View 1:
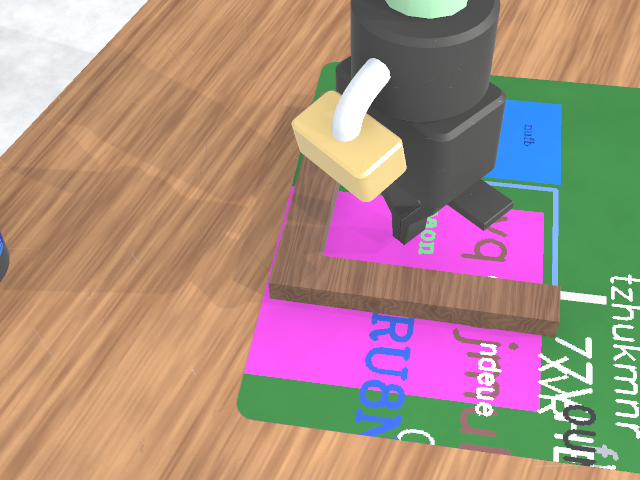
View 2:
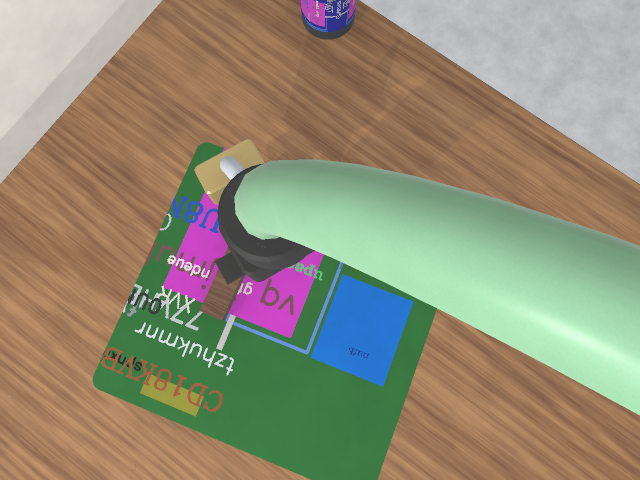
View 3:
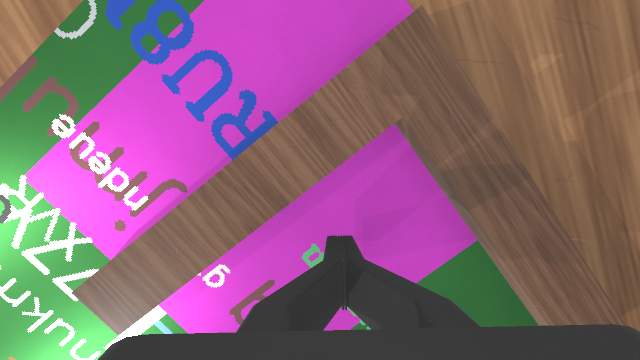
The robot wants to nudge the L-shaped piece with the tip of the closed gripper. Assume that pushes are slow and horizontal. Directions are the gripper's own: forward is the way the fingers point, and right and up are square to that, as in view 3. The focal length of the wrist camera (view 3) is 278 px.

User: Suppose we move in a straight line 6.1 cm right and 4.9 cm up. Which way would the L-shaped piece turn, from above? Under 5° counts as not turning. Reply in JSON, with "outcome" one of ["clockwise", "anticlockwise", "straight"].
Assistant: {"outcome": "straight"}

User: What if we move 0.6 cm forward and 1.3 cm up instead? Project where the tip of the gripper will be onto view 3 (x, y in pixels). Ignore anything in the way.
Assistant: (338, 221)

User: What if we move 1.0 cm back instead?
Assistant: (341, 269)

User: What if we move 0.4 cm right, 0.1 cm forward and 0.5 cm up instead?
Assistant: (350, 243)
